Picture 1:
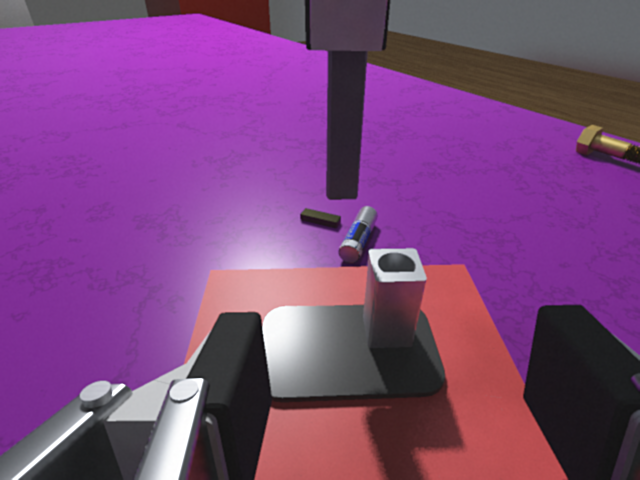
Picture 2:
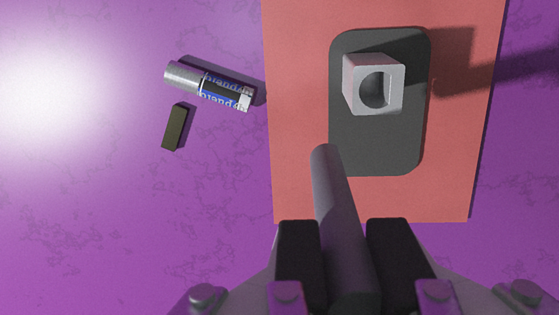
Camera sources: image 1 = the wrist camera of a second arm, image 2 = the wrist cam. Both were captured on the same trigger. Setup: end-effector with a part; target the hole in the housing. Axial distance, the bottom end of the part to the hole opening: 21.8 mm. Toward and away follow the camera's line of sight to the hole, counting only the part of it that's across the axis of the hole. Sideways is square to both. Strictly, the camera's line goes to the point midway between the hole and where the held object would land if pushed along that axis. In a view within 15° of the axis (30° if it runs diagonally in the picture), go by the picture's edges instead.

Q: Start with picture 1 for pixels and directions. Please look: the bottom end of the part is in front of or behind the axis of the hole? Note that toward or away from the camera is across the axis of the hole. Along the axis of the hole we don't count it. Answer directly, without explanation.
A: Behind
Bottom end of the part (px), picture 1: (341,195)
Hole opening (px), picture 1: (396,264)
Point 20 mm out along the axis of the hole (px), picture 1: (402,227)
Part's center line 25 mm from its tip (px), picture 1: (343,143)
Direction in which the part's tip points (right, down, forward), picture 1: [-0.01, 0.79, 0.61]
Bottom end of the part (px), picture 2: (326,159)
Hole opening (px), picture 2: (377,90)
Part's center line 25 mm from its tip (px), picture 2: (332,186)
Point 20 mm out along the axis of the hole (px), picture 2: (387,101)
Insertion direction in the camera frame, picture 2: [0.05, -0.38, 0.92]
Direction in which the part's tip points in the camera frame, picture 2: [0.04, -0.38, 0.92]
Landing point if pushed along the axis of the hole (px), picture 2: (323,141)
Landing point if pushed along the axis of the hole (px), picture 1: (340,234)
